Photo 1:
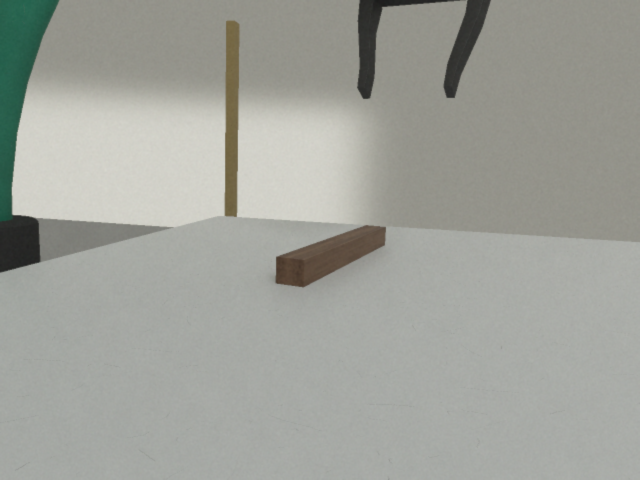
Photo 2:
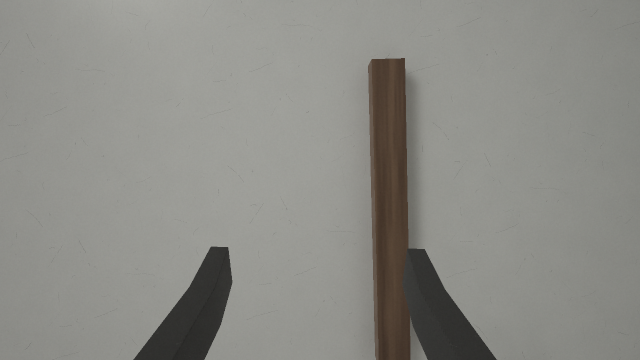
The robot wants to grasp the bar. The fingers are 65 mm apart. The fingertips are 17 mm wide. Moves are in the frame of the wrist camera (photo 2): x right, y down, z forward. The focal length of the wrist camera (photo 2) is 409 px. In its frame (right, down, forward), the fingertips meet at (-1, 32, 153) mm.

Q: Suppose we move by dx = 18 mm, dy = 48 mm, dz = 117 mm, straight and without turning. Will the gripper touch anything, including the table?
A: No.

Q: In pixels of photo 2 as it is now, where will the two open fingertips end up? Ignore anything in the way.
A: (296, 301) and (394, 302)
